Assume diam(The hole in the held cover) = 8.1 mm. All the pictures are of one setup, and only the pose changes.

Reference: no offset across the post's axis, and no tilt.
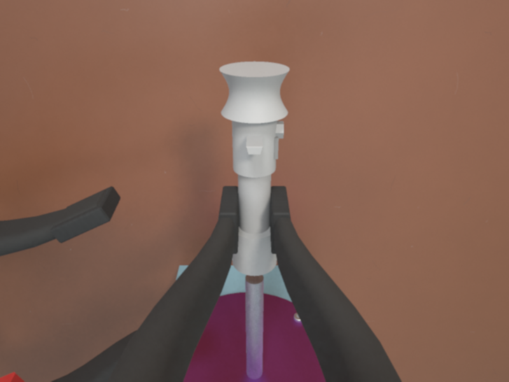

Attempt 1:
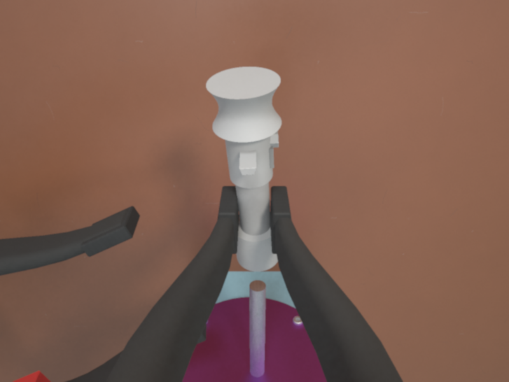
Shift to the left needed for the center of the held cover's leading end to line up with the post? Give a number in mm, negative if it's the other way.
0

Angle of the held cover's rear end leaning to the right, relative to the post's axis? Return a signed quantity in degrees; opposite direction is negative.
-4

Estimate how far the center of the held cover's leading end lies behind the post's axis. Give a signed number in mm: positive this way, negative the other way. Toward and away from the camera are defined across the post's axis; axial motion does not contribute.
-8

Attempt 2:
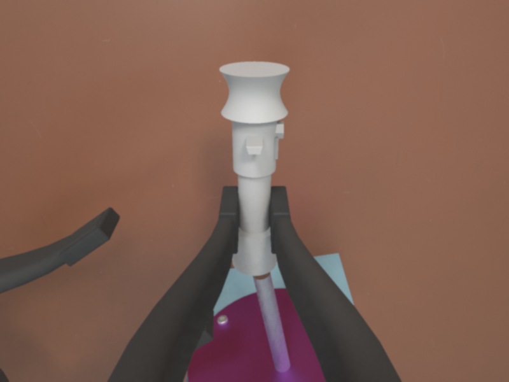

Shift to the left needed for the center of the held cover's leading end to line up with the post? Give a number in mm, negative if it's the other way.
-2

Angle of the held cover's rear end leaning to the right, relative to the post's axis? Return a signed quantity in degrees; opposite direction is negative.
+10

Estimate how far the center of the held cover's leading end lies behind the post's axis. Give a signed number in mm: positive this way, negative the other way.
-4
